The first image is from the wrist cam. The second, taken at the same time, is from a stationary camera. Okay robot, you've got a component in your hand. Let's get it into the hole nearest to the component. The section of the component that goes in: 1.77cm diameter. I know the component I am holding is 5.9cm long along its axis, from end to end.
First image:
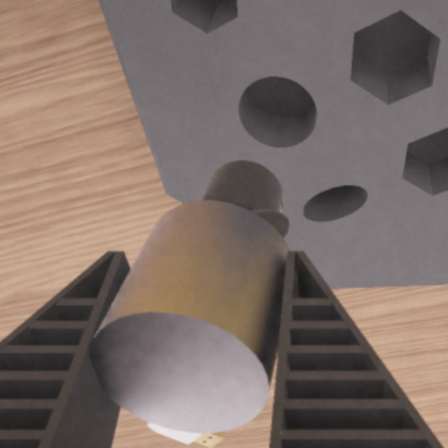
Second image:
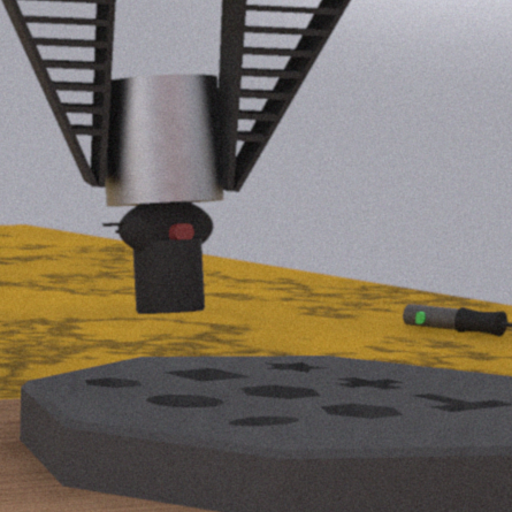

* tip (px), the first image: [247, 192]
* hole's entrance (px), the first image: [277, 113]
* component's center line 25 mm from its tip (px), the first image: [224, 255]
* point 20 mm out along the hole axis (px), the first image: [270, 159]
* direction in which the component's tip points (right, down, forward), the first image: [0.08, -0.67, 0.74]
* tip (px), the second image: [170, 312]
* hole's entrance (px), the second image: [184, 401]
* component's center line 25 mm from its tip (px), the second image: [165, 214]
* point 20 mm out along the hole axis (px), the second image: [187, 324]
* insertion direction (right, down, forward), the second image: [-0.03, 0.99, 0.11]
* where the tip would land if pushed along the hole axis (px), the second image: [167, 405]
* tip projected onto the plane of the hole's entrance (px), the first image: [258, 135]
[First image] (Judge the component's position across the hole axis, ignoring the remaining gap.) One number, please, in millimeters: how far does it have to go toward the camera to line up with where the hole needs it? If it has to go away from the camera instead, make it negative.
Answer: +7.6 mm
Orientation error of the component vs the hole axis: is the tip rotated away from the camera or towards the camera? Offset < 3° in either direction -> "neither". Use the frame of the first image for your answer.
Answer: away
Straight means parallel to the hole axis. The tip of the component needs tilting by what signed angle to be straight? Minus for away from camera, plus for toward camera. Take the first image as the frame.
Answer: +5°
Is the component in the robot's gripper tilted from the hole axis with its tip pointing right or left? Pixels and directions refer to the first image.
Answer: right
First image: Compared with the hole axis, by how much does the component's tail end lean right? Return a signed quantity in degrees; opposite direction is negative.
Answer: -5
